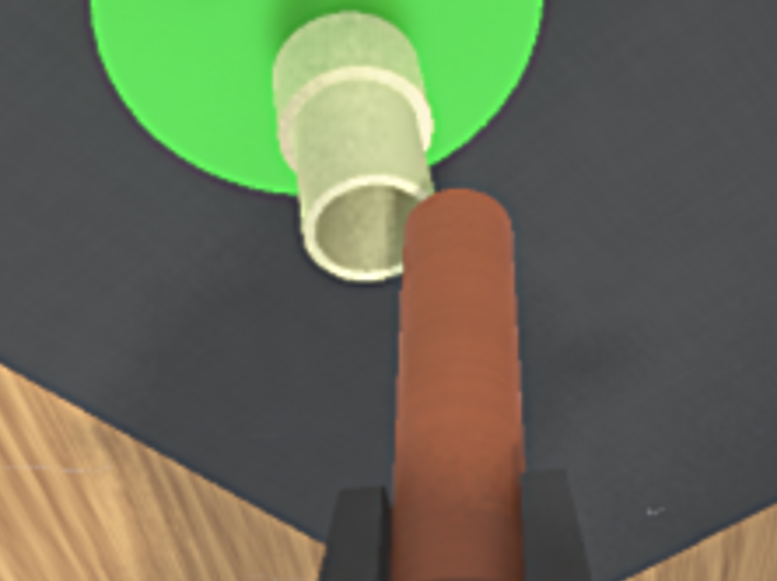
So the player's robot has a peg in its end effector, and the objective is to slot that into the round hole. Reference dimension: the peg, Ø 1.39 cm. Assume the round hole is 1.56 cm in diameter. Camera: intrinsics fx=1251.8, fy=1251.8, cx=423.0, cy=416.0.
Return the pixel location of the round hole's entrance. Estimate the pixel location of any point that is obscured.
[372, 229]
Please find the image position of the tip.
[457, 233]
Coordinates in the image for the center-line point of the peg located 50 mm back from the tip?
[459, 542]
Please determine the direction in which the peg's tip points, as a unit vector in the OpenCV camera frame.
[0.01, -0.73, 0.69]
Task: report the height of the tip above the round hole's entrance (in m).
0.0080 m
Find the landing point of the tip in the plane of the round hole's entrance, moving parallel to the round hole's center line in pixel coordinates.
[448, 193]
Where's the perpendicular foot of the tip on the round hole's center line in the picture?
[378, 270]
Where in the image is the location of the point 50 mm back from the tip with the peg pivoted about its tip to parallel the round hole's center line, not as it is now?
[533, 554]
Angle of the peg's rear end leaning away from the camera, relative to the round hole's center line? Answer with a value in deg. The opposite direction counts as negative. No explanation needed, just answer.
-4.4
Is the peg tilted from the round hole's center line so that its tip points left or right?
Right
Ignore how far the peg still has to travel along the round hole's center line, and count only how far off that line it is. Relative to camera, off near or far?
Near
